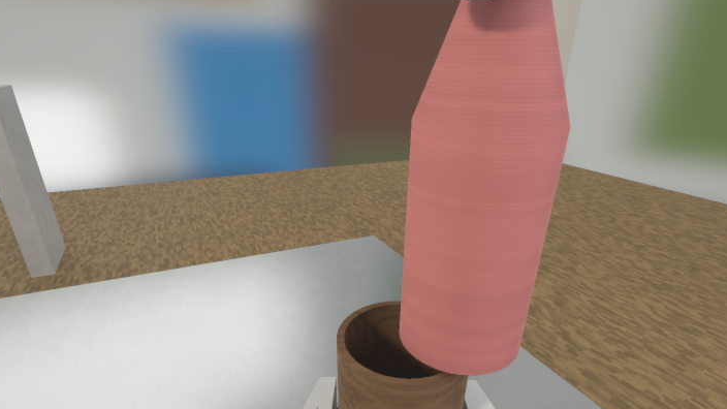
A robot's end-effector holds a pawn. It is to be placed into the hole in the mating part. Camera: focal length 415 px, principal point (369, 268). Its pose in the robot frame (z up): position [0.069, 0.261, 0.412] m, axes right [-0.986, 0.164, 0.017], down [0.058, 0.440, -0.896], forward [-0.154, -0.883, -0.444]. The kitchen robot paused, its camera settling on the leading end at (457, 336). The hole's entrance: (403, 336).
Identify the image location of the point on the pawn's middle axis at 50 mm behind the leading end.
(494, 77)

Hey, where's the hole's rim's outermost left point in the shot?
(345, 329)

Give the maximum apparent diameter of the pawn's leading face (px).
116 px

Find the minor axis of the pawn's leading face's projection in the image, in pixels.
67 px

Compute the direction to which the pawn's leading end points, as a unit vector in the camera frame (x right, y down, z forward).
[-0.02, 0.88, 0.47]

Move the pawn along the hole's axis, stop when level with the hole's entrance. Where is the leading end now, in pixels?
(457, 339)

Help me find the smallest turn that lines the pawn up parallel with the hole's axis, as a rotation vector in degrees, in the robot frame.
[0, 0, 0]

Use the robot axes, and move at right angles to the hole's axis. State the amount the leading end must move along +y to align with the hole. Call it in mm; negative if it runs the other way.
-2.7

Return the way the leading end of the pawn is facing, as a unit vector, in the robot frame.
[-0.01, -0.03, -1.00]

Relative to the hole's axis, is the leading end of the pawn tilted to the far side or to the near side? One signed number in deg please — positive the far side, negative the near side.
0

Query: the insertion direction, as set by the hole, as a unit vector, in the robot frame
[-0.01, -0.03, -1.00]
